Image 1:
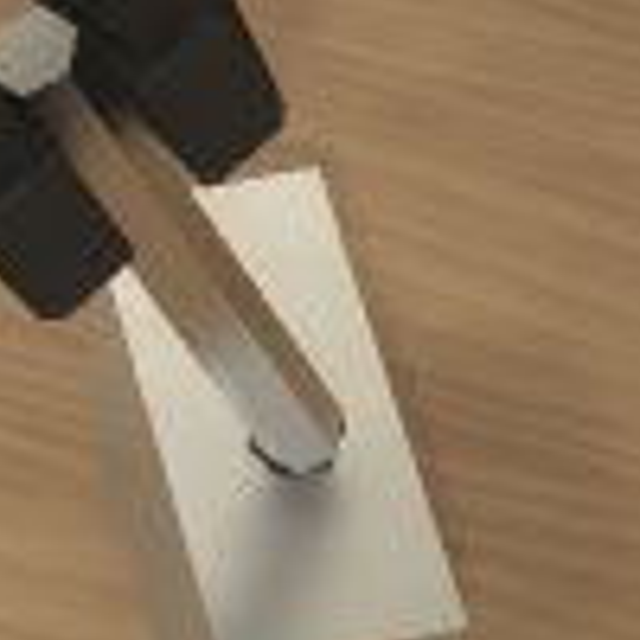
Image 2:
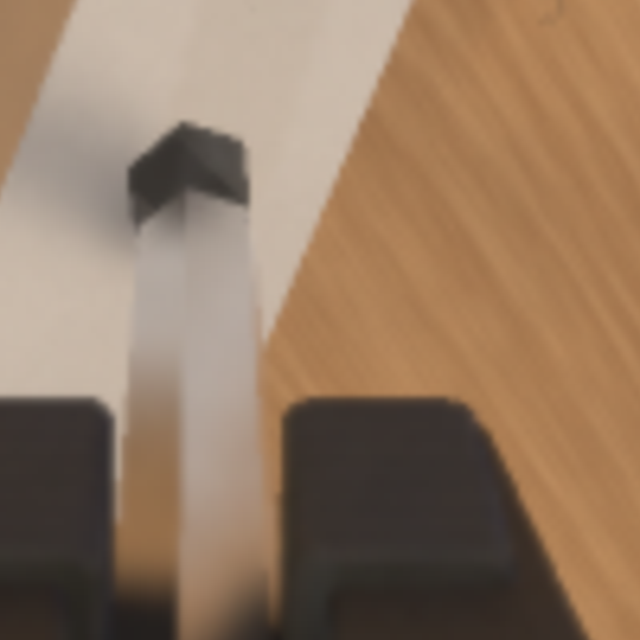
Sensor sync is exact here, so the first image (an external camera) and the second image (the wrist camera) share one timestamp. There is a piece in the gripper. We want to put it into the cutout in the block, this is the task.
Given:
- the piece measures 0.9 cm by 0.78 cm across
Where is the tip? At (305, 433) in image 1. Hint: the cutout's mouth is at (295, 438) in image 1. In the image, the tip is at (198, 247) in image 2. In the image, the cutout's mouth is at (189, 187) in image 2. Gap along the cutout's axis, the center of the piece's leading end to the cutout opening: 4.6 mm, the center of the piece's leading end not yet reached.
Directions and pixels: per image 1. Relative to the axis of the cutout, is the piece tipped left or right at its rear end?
Left
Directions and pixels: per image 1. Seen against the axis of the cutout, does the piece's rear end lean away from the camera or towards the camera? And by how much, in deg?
Towards, 9.7 degrees
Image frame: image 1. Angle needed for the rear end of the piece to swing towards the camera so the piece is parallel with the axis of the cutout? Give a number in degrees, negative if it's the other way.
-9.7
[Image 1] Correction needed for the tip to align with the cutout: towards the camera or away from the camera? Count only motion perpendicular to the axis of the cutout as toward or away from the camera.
Away
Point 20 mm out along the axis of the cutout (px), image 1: (300, 316)
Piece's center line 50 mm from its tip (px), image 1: (134, 194)
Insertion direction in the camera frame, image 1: [0.00, 0.59, 0.81]
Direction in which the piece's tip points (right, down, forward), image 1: [0.34, 0.43, 0.84]
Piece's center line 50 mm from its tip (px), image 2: (197, 524)
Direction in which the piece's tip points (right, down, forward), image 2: [0.02, -0.30, 0.95]
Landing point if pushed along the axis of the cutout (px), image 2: (175, 224)
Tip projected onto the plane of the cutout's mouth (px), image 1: (303, 460)
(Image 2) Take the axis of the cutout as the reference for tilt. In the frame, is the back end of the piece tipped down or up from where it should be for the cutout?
up
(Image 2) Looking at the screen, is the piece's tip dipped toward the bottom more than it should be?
Yes
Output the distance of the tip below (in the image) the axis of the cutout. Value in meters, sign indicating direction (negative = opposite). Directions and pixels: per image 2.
0.0027
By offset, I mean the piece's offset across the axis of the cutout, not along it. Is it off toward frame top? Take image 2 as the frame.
No
